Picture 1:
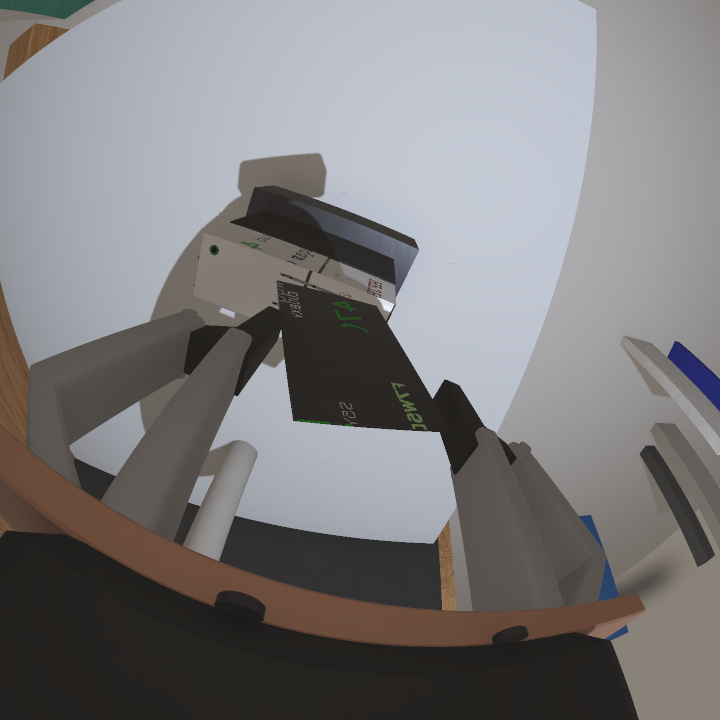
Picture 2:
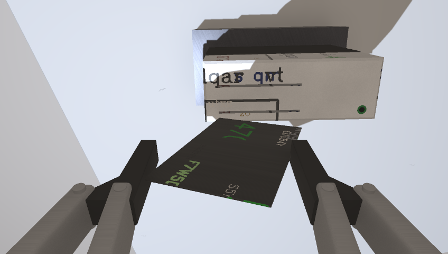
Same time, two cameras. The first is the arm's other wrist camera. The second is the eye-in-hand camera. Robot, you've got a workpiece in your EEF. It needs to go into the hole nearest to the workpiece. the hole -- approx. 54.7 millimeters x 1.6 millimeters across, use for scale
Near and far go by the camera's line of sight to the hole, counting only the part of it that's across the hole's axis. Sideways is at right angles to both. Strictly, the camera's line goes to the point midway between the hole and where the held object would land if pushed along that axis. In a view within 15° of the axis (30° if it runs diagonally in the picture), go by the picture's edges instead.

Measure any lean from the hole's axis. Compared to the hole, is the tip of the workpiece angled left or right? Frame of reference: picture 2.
Right.
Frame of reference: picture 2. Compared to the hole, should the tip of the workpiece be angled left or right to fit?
Left.
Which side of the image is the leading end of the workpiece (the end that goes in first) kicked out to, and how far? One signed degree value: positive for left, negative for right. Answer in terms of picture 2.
-20°
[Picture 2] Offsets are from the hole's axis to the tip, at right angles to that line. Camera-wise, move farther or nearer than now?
Nearer
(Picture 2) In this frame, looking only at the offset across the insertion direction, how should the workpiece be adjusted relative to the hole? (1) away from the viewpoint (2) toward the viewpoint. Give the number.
2
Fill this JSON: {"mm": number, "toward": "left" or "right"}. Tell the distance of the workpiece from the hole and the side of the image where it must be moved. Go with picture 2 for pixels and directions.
{"mm": 2.9, "toward": "right"}
